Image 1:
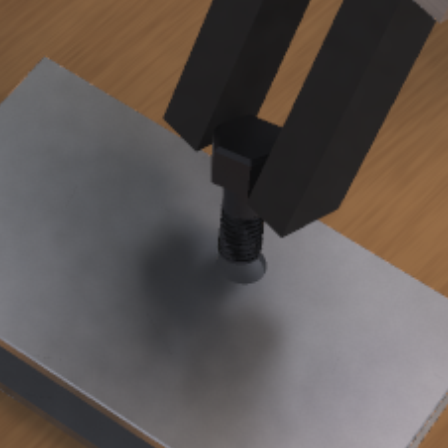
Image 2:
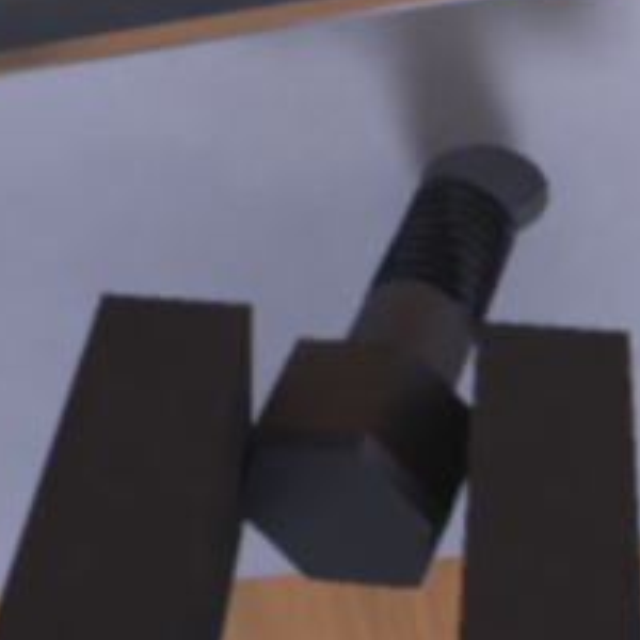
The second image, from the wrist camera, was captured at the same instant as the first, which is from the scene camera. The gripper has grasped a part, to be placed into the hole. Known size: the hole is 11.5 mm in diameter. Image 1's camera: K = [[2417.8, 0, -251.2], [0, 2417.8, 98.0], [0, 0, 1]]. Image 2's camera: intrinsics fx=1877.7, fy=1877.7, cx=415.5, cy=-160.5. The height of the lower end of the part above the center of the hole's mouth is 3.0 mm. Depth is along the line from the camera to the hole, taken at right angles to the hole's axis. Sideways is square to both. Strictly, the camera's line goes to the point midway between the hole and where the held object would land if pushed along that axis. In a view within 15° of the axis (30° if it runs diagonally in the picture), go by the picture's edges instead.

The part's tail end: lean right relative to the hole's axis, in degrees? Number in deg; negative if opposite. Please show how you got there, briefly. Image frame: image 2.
Tip at (465, 215)
30 mm back along its center line: (350, 478)
If it were straight, that would be at (445, 513)
The difference has a component of 96.9 px left
At about 13.52 px/mm, that's 96.9 / 13.52 = 7.2 mm
Its tail end leans asin(7.2 / 30) = 14° that way, so its tip points right
=> -14
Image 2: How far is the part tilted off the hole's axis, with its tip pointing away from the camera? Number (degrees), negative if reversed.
4
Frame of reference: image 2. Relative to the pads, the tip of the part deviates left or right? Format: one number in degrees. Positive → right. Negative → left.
14
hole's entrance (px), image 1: (241, 263)
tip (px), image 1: (239, 251)
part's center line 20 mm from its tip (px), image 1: (245, 184)
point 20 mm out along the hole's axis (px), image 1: (258, 212)
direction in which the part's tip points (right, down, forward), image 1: [0.05, 0.78, 0.62]
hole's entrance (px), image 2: (484, 191)
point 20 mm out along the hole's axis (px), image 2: (473, 373)
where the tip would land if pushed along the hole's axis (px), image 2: (467, 190)
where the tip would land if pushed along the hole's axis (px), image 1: (236, 258)
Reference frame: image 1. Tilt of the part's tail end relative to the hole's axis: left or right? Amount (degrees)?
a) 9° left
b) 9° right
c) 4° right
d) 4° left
a
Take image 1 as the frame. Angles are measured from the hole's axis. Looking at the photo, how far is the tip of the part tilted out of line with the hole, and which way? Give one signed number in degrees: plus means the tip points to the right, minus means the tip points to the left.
9°
